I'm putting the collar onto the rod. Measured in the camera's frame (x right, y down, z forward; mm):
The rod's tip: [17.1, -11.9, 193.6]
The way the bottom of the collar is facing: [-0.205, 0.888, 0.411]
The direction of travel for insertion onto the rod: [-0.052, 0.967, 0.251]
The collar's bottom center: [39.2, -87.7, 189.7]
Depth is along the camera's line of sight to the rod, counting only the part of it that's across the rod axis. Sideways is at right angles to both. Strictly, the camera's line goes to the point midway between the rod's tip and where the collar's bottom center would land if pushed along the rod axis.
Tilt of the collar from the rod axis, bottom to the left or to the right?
left
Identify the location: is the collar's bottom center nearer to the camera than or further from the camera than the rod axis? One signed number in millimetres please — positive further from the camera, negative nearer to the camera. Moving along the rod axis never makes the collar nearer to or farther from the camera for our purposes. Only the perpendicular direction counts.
17.7
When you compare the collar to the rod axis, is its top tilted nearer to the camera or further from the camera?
nearer
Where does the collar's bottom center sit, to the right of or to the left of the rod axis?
right
